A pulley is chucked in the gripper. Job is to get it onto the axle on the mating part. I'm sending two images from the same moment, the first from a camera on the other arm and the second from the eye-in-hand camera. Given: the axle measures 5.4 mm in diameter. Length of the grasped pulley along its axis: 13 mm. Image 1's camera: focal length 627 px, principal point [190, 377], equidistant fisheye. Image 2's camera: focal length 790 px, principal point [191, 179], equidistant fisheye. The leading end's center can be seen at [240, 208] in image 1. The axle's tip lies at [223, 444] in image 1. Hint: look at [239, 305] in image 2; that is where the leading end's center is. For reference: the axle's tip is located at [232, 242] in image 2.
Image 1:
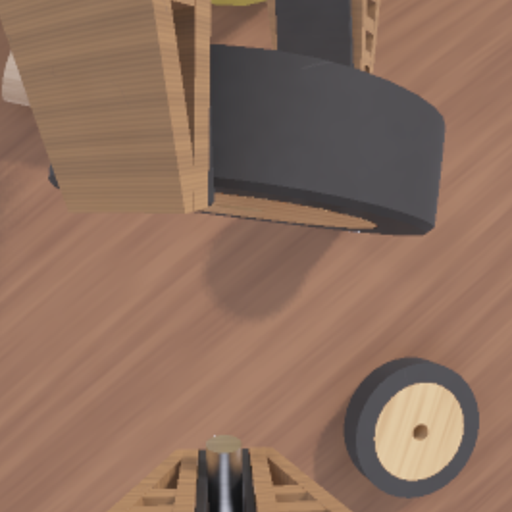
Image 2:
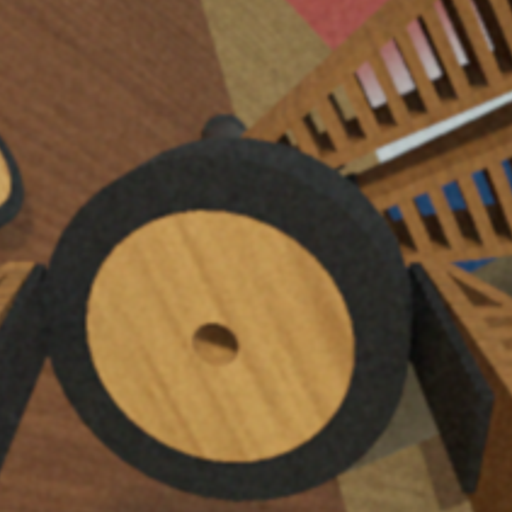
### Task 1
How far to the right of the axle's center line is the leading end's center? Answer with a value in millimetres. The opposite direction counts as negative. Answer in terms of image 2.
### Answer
0
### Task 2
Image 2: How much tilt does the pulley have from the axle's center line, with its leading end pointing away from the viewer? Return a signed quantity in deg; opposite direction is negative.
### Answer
4
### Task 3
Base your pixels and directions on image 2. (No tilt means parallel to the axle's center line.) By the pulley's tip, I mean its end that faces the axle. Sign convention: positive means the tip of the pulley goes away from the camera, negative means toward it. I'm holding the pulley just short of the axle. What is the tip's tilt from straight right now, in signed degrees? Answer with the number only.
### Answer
4
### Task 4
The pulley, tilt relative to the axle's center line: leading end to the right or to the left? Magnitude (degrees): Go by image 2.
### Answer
15 degrees right
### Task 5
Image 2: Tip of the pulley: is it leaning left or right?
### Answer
Right.
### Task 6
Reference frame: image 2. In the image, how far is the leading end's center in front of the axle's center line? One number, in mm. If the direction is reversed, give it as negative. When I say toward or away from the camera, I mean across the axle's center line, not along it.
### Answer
4
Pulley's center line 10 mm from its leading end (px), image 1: [249, 131]
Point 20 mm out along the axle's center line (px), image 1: [219, 316]
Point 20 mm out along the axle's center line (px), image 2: [235, 286]
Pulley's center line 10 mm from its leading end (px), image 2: [221, 334]
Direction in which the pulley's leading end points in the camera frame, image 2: [0.29, -0.23, 0.93]
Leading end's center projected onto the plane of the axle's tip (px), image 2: [233, 223]
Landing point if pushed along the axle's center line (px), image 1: [245, 449]
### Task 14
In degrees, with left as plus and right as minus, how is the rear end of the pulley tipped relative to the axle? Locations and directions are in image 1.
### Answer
-9°
